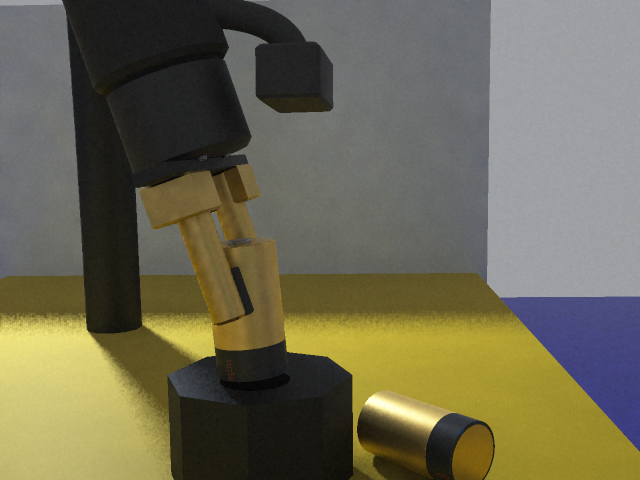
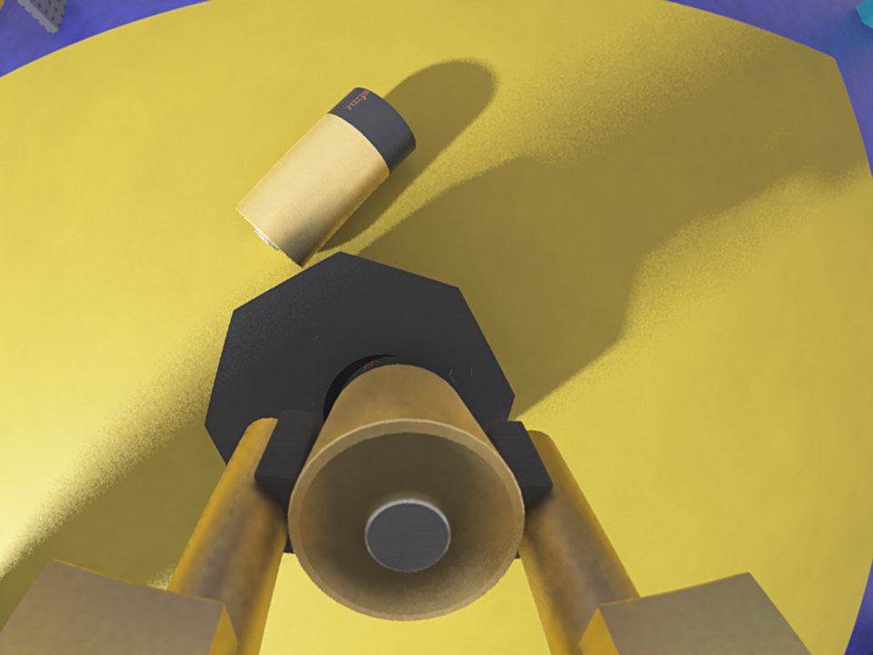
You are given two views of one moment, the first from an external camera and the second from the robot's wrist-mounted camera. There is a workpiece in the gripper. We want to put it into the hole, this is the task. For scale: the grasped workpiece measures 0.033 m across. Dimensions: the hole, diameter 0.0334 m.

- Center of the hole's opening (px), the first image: (255, 379)
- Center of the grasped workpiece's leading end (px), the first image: (253, 372)
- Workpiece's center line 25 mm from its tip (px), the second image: (400, 449)
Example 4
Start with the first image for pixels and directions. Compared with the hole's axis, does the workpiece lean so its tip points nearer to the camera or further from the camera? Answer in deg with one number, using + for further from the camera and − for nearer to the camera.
-1
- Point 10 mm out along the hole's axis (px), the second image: (383, 422)
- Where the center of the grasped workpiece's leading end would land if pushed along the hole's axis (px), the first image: (253, 382)
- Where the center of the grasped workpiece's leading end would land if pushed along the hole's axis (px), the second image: (397, 414)
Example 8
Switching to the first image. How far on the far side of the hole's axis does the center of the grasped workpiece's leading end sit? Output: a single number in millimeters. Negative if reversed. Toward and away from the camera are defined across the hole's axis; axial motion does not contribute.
-3.7
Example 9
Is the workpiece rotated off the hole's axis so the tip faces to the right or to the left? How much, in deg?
5° right
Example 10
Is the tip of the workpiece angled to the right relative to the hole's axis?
Yes
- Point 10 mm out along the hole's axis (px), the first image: (254, 359)
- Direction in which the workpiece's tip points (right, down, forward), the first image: [0.10, 0.99, 0.11]
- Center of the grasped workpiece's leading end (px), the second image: (397, 417)
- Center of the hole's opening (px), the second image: (383, 415)
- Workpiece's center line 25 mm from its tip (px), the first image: (247, 319)
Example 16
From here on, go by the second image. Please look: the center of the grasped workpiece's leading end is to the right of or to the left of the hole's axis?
Right
